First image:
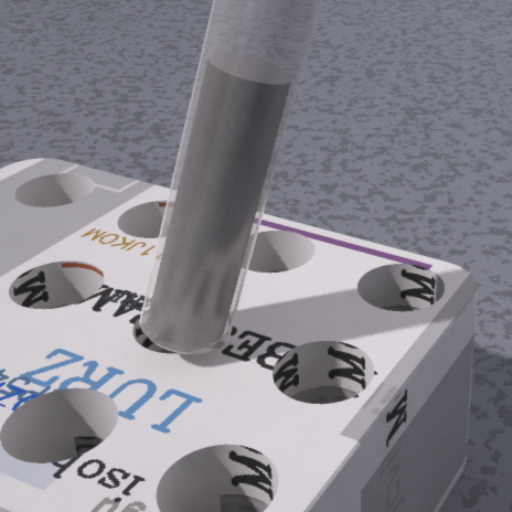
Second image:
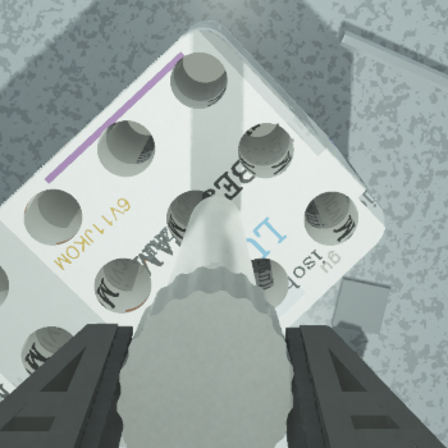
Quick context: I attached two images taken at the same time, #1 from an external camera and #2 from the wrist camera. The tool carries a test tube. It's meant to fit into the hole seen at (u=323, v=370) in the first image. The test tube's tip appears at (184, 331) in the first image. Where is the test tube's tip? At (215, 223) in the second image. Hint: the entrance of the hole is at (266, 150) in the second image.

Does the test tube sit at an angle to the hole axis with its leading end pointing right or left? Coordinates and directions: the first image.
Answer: left

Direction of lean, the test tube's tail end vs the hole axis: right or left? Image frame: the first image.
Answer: right

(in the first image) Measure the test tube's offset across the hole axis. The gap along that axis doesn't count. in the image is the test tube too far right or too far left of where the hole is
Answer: too far left

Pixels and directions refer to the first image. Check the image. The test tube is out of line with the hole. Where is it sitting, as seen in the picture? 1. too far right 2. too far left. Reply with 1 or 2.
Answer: 2

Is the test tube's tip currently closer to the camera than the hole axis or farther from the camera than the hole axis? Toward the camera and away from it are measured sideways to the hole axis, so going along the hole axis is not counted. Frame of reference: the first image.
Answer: farther

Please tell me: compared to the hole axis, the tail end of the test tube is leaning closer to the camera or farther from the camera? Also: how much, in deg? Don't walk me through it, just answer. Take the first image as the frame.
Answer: farther, 2°

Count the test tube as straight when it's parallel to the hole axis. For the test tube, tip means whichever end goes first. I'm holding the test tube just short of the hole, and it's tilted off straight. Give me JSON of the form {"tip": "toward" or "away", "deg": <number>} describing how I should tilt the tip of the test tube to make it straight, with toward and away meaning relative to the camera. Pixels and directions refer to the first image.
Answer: {"tip": "away", "deg": 2}
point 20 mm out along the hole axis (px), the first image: (321, 293)
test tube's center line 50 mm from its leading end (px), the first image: (236, 124)
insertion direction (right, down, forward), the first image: [-0.04, 0.89, 0.45]
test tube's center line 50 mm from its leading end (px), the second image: (213, 260)
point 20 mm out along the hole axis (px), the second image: (271, 171)
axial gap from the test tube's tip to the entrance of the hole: 3.8 mm
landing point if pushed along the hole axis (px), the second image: (215, 218)
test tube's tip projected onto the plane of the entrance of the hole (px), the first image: (186, 345)

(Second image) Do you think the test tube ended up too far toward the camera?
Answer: No

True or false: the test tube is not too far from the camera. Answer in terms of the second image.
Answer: False
